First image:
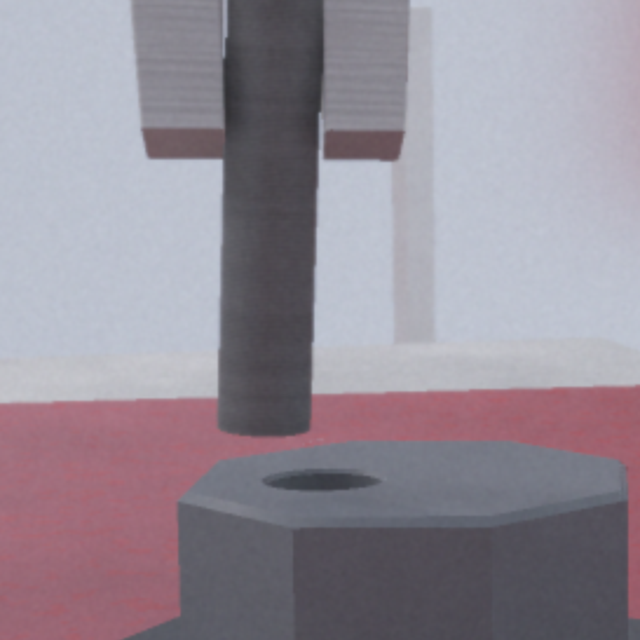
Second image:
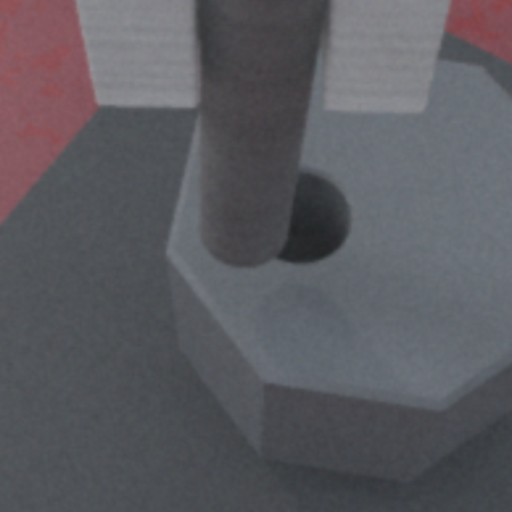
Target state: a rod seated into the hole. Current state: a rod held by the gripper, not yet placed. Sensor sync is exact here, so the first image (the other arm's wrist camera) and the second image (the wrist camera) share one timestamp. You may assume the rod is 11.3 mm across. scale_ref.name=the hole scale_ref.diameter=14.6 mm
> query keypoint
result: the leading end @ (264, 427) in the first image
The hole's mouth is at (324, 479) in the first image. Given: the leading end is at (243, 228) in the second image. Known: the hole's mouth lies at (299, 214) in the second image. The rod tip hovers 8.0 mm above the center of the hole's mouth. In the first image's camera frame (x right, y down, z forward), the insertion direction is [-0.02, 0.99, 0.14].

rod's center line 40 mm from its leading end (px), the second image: (260, 25)
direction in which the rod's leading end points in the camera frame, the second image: [-0.08, 0.34, 0.94]
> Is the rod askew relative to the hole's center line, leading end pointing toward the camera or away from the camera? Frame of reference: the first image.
away
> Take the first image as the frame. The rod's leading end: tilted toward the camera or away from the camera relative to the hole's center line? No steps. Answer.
away
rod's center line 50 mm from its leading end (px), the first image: (274, 20)
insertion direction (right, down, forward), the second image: [-0.03, 0.38, 0.92]
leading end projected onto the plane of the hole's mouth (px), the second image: (243, 258)
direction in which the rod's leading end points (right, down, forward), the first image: [-0.07, 0.98, 0.17]
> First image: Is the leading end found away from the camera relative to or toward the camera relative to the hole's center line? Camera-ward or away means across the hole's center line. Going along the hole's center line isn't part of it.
toward
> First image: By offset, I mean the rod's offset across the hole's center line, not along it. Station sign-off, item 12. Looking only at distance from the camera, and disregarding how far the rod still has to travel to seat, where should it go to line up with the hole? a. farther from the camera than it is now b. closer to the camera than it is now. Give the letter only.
a
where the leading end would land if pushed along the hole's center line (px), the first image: (265, 491)
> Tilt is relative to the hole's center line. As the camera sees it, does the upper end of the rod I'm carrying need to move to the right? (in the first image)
No
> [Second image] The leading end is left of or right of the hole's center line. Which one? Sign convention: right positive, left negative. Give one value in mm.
-7.2
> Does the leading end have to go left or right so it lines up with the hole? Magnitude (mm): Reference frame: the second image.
right, 7.2 mm
